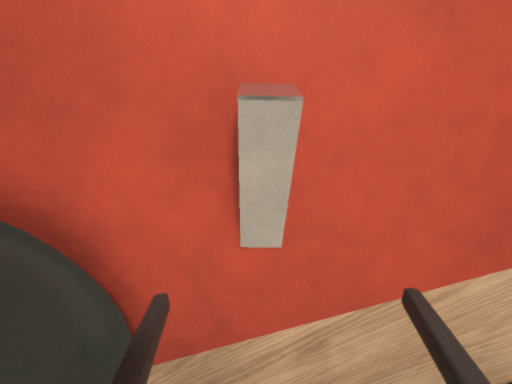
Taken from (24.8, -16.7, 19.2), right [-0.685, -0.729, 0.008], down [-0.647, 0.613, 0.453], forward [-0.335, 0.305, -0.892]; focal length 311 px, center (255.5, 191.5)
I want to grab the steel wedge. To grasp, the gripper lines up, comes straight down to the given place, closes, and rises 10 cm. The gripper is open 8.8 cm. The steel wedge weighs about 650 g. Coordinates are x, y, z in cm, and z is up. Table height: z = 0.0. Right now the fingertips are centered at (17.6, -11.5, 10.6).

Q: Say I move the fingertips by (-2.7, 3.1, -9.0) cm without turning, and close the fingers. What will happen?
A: The fingers miss it, and close on air.

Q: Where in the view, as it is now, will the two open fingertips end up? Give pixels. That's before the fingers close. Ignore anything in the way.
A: (202, 244) and (328, 241)

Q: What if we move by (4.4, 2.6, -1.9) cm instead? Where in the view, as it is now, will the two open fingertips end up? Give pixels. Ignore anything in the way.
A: (56, 240) and (270, 236)

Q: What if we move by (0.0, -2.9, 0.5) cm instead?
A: (221, 267) and (484, 261)

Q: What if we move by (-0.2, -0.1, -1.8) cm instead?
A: (183, 269) and (388, 264)

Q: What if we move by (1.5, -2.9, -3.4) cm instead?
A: (203, 187) and (408, 182)

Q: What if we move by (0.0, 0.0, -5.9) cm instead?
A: (195, 217) and (356, 214)

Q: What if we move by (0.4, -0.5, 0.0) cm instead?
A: (170, 286) and (409, 281)
